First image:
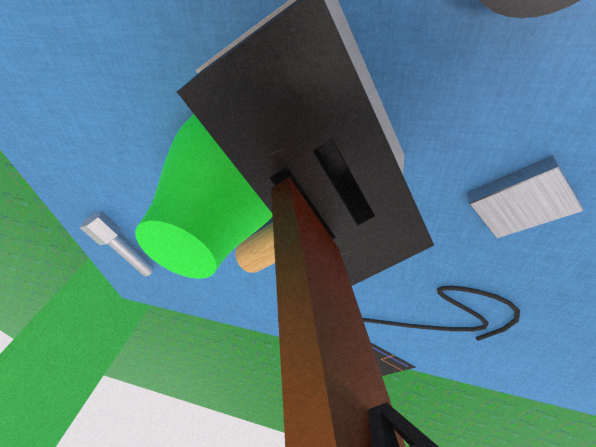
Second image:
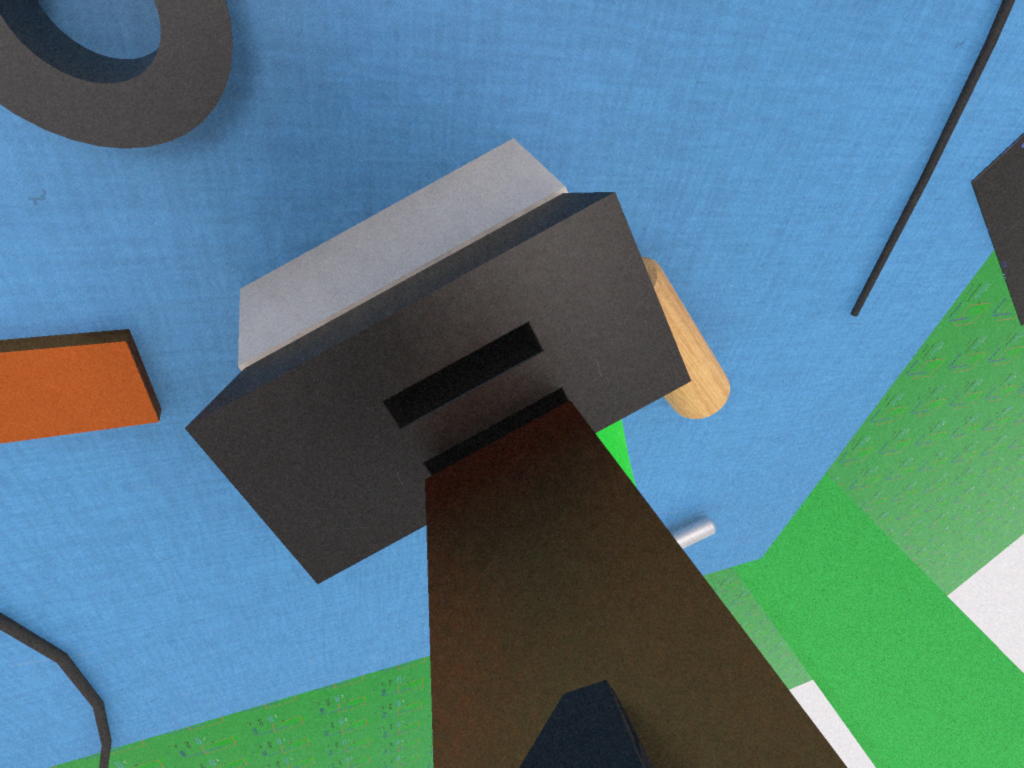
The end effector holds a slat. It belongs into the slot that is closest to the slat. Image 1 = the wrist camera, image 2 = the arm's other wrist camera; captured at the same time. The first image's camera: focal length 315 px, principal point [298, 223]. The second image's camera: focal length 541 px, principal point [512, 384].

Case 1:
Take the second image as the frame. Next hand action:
It's lined up and straight, so push it straight in.
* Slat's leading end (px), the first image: [307, 220]
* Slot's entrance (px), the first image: [304, 209]
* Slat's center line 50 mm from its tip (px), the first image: [336, 346]
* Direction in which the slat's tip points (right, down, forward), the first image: [-0.10, -0.54, 0.83]
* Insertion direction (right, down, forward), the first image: [-0.10, -0.54, 0.83]
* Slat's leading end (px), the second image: [504, 452]
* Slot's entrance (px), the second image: [500, 438]
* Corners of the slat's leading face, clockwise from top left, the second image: [424, 479], [570, 399], [583, 425], [441, 502]
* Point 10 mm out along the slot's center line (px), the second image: [506, 458]
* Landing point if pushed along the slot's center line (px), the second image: [499, 438]
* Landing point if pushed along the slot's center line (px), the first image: [305, 209]
